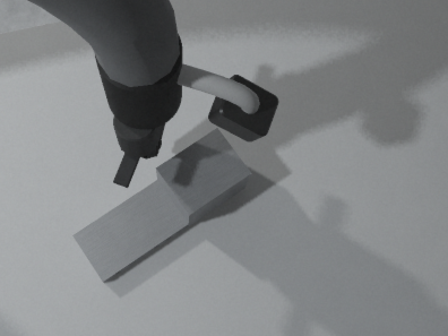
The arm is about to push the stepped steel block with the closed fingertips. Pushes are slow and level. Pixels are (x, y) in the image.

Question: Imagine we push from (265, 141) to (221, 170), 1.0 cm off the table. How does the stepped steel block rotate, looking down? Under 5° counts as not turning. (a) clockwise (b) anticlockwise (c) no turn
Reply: c

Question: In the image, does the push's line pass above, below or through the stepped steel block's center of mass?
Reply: Through it

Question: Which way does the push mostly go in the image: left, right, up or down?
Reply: left
